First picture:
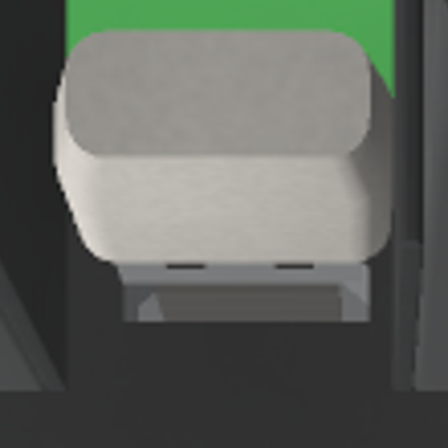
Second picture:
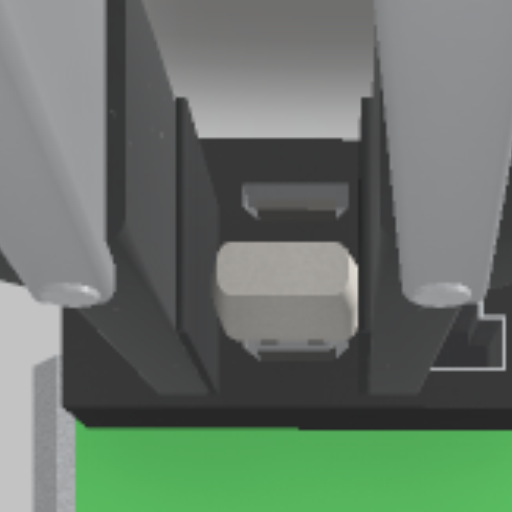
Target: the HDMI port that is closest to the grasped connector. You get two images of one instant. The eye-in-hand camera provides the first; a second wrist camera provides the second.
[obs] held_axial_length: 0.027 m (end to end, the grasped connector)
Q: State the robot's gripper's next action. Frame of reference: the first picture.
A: It's lined up and straight, so slide it straight in.
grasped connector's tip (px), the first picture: (243, 246)
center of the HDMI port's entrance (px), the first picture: (246, 278)
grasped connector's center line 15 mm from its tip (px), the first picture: (230, 167)
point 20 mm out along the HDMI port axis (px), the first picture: (226, 177)
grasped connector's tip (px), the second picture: (293, 333)
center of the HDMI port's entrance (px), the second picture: (296, 342)
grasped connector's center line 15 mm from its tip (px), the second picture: (288, 299)
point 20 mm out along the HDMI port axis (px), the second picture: (290, 299)
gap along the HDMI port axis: 6 mm
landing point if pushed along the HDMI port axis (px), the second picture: (295, 344)
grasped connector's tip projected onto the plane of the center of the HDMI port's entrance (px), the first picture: (248, 273)
